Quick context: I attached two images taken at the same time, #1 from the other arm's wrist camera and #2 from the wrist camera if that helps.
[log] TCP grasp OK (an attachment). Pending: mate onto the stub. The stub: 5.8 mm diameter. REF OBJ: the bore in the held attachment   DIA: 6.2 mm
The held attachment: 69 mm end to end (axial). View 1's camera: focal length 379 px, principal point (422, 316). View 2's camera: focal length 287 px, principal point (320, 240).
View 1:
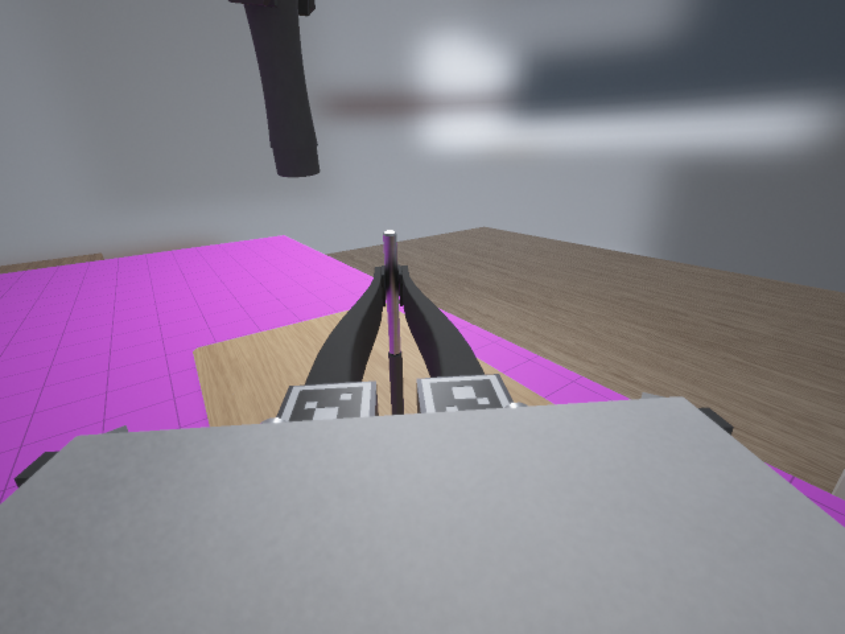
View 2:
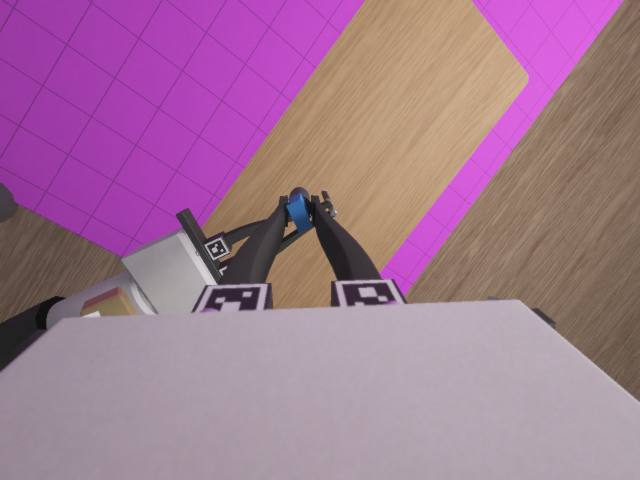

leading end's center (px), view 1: (299, 173)
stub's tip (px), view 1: (389, 232)
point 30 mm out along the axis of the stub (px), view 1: (386, 154)
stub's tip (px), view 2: (333, 213)
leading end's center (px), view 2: (299, 196)
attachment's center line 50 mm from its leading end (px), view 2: (299, 209)
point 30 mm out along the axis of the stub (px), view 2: (337, 222)
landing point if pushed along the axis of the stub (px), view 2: (299, 190)
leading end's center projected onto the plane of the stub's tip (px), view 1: (312, 252)

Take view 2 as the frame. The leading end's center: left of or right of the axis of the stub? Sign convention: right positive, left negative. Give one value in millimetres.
-28.1

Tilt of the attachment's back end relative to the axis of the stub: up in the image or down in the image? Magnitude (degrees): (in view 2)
up, 1°

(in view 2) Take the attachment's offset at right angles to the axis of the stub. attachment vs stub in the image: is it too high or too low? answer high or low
high
